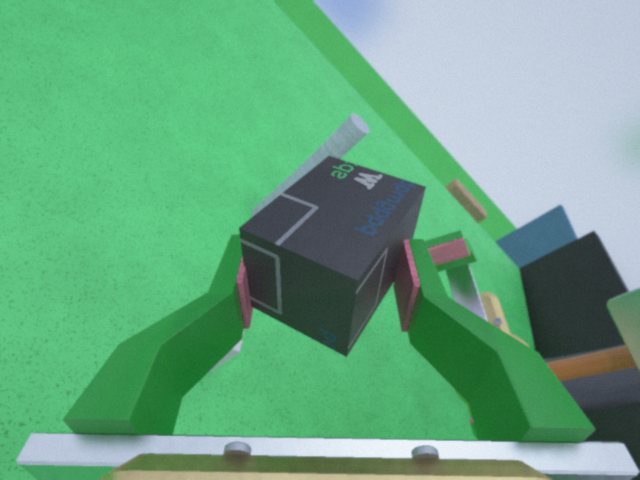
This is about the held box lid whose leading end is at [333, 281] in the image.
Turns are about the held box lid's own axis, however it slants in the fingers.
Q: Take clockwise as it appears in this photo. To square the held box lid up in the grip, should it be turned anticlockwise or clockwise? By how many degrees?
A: anticlockwise, 30.4°
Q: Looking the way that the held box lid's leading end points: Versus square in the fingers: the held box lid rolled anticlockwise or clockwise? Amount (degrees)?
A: clockwise, 30.4°
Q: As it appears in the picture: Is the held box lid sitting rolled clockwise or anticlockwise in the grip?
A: clockwise
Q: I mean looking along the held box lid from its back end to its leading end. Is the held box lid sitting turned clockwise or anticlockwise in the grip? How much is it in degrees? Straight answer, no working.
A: clockwise, 30.4°
